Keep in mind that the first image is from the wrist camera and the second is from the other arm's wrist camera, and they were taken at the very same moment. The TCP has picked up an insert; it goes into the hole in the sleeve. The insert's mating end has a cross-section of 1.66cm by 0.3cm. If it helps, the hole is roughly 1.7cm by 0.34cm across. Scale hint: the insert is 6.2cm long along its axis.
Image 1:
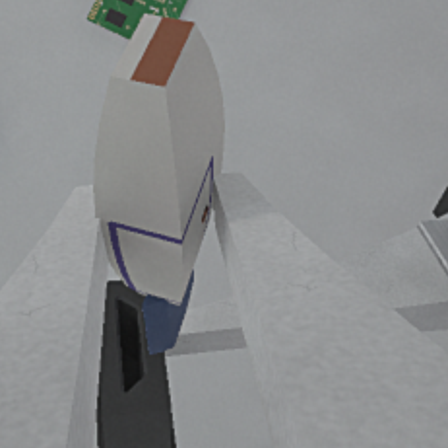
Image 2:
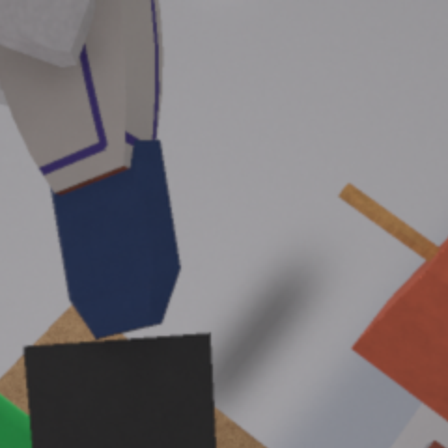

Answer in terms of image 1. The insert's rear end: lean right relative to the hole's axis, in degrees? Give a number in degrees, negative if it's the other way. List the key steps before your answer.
Tip at (175, 326)
50 mm back along its center line: (160, 126)
If it were straight, that would be at (185, 93)
The difference has a component of 25.8 px left
At about 8.52 px/mm, that's 25.8 / 8.52 = 3.0 mm
Its rear end leans asin(3.0 / 50) = 3° that way, so its tip points right
So: -3
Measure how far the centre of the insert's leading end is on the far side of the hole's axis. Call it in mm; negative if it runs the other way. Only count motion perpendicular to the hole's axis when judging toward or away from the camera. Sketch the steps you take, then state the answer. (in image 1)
Image 1: tip at (175, 326), hole at (130, 340)
Image 2: tip at (124, 331), hole at (119, 340)
Let g be the gap along the axis, d the offset away from image 1's camera, and s the offset to the right in image 1
s ≈ 7.6 mm
In image 1 it looks 1.9 mm out along the axis: 0.52 g + 0.86 d - 0.05 s = 1.9
In image 2 it looks 1.0 mm out along the axis: 1.0 g + 0.01 d + 0.03 s = 1.0
Solving: g = 0.8 mm, d = 2.2 mm
So: 2.2
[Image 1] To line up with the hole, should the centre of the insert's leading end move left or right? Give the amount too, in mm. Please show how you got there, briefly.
Tip at (175, 326), hole at (130, 340)
Gap along the axis ≈ 0.8 mm
Pushed straight in, it lands at (175, 328)
Its miss has a component of 45.2 px right
Scale that way ≈ 5.96 px/mm
Offset = 45.2 / 5.96 = 7.6 mm
So: left, 7.6 mm
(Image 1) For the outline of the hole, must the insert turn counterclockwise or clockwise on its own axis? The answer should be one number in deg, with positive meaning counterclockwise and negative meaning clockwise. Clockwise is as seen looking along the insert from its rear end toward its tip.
25
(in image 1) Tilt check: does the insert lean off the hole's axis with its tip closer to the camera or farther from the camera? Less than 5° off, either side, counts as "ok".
farther
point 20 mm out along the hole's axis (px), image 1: (127, 266)
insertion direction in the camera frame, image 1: [0.00, 0.76, 0.65]
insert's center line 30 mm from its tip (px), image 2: (84, 89)
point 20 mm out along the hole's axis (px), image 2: (108, 189)
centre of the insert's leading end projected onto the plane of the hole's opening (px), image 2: (125, 338)
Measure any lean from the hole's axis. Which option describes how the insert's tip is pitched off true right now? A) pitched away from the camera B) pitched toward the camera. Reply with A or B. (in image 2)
B
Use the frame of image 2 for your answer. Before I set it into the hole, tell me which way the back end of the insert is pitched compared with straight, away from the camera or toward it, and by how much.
Away from the camera by 5°
